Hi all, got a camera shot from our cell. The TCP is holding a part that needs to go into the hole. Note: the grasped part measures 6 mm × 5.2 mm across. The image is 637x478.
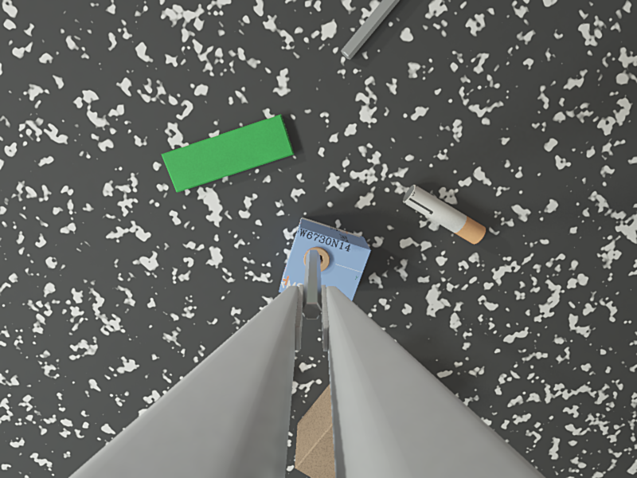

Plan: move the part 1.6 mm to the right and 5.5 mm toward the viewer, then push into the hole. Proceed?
No. That move goes the wrong way. Roll the part 17 degrees clockwise, as seen from its back end. Shift the part 1.6 mm to the right and 5.5 mm away from the viewer. Then push it straight in.

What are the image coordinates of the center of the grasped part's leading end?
(313, 255)

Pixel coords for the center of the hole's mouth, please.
(316, 260)

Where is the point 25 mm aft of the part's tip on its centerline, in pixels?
(312, 273)

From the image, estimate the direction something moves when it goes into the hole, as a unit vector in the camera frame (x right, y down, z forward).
[-0.01, -0.23, 0.97]

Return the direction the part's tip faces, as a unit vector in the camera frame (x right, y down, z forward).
[-0.01, -0.23, 0.97]

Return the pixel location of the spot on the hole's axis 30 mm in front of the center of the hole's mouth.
(317, 282)

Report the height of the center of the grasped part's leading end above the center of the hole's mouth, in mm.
10.8 mm
